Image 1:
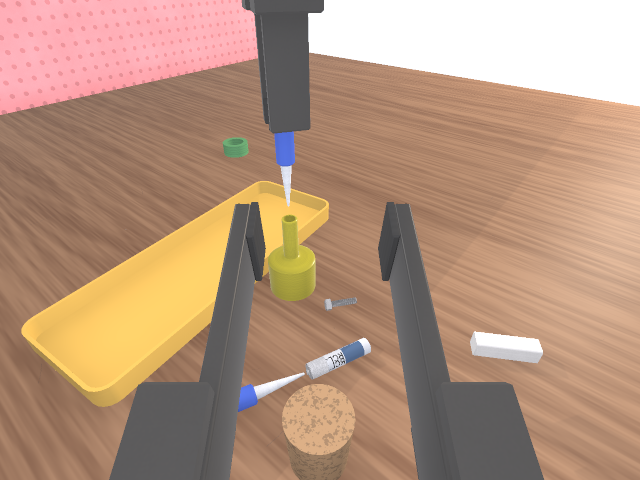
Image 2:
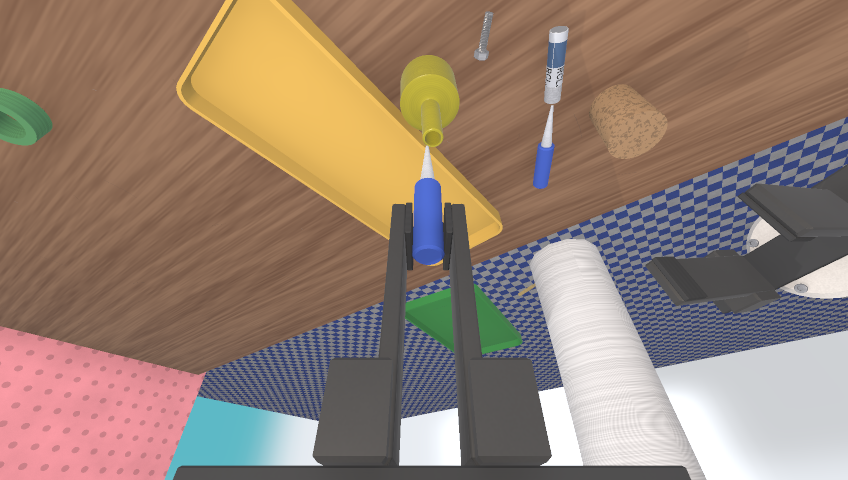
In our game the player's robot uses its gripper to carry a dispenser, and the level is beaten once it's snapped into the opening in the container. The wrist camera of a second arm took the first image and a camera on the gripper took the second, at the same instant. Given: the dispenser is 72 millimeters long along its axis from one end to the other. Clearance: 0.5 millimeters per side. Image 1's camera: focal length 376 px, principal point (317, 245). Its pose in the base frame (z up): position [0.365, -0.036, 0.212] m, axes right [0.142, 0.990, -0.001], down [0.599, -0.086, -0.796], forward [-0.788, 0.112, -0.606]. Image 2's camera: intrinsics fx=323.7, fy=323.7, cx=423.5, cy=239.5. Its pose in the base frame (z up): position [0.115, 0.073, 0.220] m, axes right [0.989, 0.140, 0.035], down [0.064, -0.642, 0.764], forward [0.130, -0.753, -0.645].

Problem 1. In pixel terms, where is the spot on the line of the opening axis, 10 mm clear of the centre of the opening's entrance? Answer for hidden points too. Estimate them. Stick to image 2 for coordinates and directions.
(434, 149)
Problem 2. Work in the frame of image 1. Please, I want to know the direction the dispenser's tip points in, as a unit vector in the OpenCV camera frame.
[0.01, 0.82, 0.58]
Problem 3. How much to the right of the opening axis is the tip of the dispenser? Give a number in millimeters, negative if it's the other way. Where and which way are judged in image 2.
-3
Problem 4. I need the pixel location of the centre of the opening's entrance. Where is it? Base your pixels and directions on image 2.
(433, 138)
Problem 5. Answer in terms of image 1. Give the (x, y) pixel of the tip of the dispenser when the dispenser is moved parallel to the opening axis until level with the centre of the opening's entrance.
(289, 215)
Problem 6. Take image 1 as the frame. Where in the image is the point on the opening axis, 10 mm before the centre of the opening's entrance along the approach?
(288, 206)
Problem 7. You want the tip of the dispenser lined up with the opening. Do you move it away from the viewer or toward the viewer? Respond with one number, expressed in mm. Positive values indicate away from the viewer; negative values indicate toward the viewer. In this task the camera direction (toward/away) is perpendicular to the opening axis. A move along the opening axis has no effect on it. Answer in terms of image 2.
1
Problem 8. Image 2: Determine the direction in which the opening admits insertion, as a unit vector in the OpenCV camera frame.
[-0.03, -0.76, 0.64]
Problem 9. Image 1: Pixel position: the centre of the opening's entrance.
(289, 218)
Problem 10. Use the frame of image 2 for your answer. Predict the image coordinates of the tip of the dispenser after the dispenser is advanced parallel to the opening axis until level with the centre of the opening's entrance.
(426, 137)
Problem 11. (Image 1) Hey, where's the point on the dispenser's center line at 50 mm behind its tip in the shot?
(284, 136)
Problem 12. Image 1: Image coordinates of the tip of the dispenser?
(288, 205)
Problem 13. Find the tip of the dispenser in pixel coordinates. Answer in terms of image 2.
(427, 146)
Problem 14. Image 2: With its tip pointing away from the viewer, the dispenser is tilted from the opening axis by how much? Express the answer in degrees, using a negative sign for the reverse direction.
0
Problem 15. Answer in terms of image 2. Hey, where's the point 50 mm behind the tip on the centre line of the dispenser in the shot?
(427, 214)
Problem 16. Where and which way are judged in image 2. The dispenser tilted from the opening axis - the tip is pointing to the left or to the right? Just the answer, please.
Right
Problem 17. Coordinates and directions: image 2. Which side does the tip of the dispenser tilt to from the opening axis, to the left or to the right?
Right
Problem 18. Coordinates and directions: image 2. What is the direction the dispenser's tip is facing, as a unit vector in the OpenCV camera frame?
[0.00, -0.76, 0.65]
